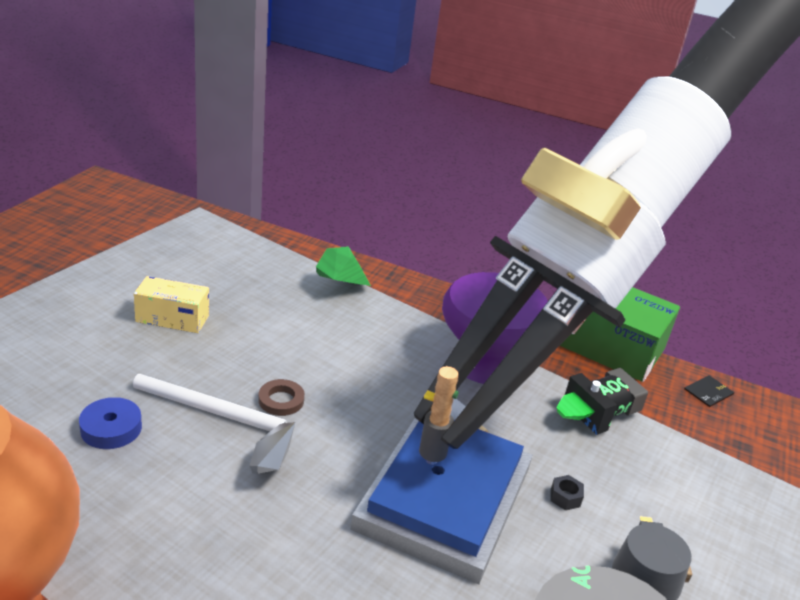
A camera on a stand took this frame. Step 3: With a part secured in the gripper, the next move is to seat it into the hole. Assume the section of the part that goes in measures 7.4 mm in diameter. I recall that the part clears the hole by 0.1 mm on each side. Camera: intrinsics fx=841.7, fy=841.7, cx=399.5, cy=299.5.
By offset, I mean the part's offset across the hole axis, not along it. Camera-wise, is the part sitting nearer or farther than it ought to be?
nearer
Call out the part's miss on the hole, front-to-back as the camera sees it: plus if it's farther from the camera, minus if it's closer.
-5.3 mm
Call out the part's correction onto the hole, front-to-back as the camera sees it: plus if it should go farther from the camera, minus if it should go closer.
+5.3 mm
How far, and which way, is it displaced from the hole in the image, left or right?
5.0 mm left
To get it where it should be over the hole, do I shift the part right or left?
right
